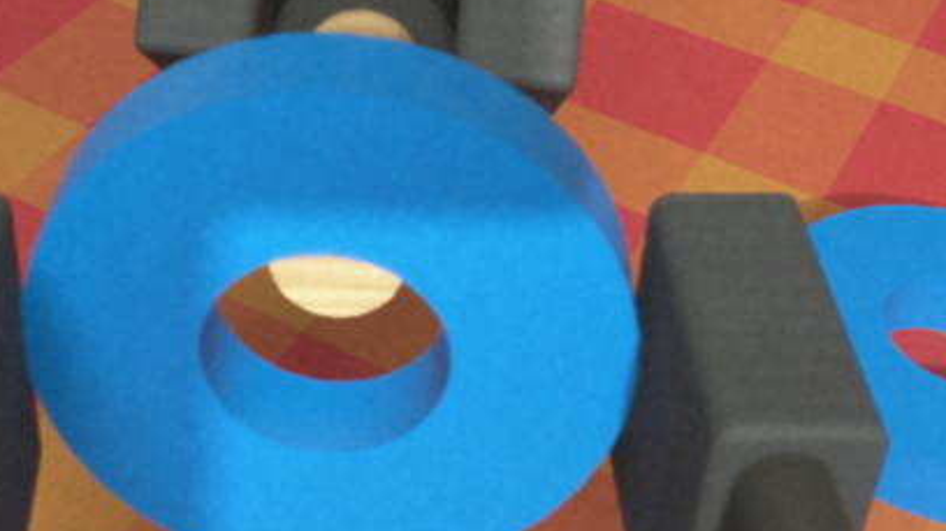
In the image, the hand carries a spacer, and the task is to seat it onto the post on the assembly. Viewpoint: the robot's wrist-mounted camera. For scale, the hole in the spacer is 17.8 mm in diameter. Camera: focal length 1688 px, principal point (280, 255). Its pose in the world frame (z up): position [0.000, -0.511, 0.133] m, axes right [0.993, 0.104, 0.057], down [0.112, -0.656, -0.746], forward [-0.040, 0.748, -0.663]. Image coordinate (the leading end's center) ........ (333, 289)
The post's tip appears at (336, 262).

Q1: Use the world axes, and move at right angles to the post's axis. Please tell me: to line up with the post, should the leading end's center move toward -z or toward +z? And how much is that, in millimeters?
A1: +z, 2.1 mm
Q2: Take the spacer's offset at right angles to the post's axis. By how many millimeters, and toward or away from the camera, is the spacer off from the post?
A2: 2.2 mm away from the camera.
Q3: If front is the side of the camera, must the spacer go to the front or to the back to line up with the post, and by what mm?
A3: To the front, 2.2 mm.
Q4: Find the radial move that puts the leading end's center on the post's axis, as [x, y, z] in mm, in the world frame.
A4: [0.0, 0.2, 2.1]
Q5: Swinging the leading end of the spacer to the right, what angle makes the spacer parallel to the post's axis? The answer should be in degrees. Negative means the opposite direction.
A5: 0
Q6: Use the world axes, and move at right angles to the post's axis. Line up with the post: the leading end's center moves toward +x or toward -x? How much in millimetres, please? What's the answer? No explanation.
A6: 0.0 mm
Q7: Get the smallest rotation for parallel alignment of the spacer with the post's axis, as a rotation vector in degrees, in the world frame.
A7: [0, 0, 0]
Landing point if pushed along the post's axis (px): (333, 285)
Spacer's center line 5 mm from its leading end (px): (327, 331)
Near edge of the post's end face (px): (343, 206)
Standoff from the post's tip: 0.5 mm
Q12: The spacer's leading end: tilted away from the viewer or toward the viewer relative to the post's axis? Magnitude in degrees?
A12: 0 degrees
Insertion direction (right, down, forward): [0.10, -0.58, 0.81]
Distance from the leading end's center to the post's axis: 2.2 mm
